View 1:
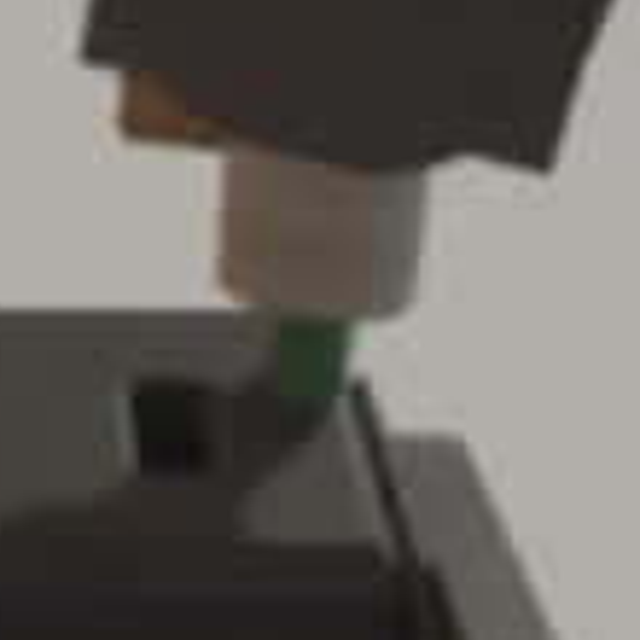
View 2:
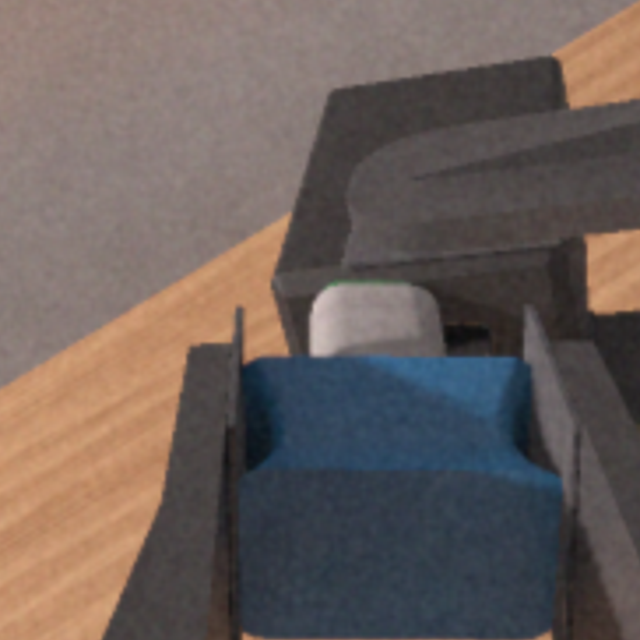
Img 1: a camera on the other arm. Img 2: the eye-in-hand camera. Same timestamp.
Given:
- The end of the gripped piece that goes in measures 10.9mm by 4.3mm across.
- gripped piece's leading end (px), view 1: (313, 355)
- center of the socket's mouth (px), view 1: (174, 423)
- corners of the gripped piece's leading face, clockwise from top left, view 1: (290, 303), (361, 313), (338, 411), (263, 399)
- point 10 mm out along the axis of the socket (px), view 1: (178, 251)
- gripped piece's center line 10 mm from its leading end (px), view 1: (327, 201)
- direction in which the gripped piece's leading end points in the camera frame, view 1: [-0.02, 0.88, 0.47]
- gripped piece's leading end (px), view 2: (371, 297)
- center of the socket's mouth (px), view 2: (441, 347)
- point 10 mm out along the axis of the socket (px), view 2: (435, 400)
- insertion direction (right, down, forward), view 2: [0.15, -0.44, 0.88]
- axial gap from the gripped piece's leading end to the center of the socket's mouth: 0.001 m
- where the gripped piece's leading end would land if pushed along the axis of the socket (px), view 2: (372, 291)
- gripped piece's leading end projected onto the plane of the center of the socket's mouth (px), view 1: (313, 375)

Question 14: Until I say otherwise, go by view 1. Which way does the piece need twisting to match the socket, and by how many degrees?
Counterclockwise, 14°

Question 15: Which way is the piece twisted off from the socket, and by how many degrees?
Clockwise, 14°

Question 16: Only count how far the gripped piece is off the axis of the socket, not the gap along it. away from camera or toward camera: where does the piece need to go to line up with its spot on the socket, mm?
toward camera, 7 mm

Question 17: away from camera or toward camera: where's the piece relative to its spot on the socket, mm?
away from camera, 7 mm

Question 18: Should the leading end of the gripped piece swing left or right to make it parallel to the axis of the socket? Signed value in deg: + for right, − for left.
+2

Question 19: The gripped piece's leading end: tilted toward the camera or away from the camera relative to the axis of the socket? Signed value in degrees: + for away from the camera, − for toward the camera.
+9

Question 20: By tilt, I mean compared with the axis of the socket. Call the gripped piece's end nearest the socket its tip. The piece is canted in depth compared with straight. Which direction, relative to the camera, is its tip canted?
Away from the camera

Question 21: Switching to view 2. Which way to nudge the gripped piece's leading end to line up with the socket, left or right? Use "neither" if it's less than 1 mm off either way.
right

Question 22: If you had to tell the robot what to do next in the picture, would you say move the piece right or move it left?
I'd say move it right.
